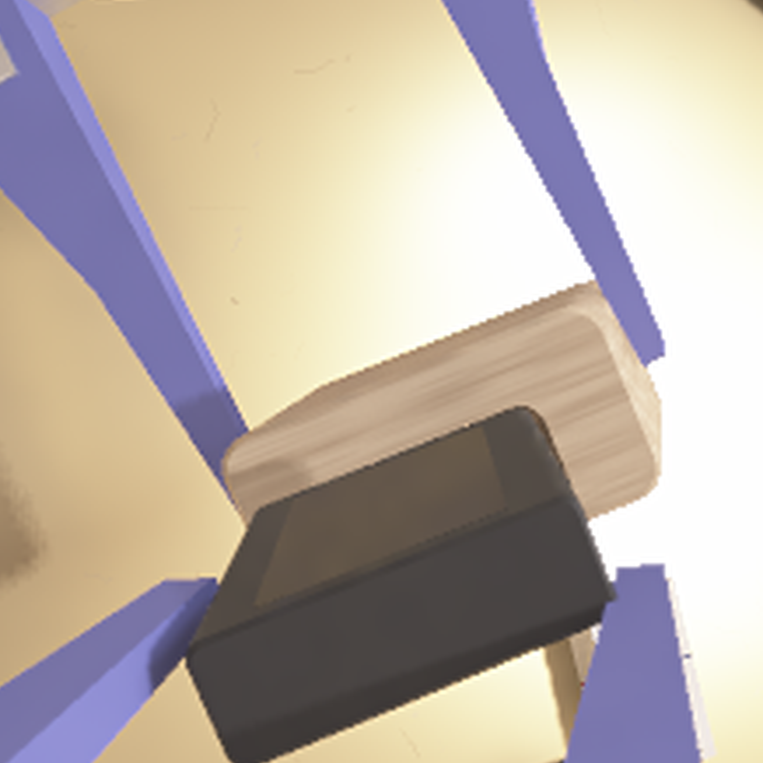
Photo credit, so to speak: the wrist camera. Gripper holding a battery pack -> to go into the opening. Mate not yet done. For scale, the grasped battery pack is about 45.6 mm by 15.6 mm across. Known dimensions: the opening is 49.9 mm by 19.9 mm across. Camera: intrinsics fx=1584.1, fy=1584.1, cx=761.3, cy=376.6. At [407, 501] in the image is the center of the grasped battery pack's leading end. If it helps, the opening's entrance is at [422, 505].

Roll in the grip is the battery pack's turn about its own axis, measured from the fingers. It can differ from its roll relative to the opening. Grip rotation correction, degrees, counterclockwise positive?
-18°

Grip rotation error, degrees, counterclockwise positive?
+18°

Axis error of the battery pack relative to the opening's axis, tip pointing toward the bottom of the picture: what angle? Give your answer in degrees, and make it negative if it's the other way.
1

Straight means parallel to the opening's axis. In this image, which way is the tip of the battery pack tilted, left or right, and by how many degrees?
Left, 9 degrees

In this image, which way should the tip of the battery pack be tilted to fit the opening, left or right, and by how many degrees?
Right, 9 degrees

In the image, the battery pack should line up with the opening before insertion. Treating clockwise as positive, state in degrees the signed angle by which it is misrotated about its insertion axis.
+2°

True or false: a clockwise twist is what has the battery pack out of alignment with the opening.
True

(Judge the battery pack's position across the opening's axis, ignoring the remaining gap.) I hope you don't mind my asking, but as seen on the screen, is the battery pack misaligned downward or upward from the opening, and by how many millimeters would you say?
Upward, 5.2 mm

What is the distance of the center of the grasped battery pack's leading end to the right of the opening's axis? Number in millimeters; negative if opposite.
1.1

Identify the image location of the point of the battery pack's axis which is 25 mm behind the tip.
[407, 534]

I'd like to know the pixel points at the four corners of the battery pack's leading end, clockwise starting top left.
[254, 513], [523, 409], [555, 489], [289, 595]

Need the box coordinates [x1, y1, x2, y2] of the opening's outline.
[261, 398, 580, 612]

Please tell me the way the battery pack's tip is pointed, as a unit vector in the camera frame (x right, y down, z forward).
[-0.22, -0.11, 0.97]

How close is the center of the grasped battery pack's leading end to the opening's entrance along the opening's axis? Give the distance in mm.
20.8 mm

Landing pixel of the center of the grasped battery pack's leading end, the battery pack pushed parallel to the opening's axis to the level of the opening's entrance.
[427, 475]
